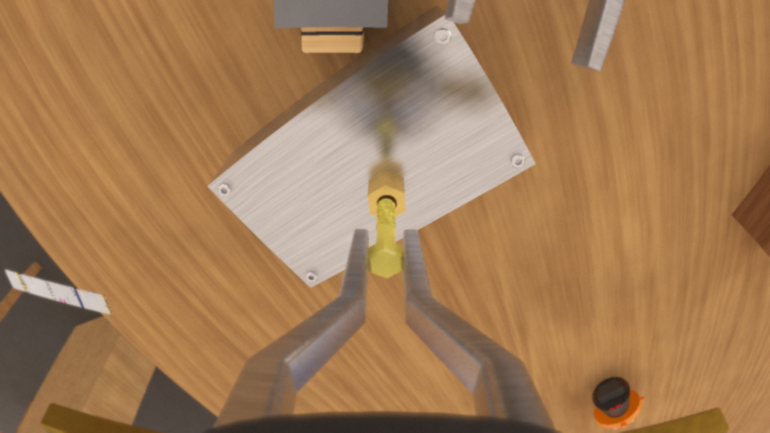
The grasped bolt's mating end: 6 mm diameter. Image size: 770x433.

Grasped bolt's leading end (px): (386, 206)
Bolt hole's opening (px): (386, 203)
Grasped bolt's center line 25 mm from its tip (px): (385, 253)
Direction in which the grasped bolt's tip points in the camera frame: [0.01, -0.55, 0.83]
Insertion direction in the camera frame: [0.01, -0.56, 0.83]
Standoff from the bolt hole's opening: 9 mm
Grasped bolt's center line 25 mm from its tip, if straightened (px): (385, 253)
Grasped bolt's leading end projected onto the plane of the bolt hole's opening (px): (386, 191)
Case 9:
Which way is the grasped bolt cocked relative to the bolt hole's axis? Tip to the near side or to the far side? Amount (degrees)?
0°
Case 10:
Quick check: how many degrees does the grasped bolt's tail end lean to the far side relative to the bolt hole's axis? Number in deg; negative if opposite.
0
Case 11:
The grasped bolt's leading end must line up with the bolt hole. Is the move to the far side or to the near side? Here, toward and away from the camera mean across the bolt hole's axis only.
Far side
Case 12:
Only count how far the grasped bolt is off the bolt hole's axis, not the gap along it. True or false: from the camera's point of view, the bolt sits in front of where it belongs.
True
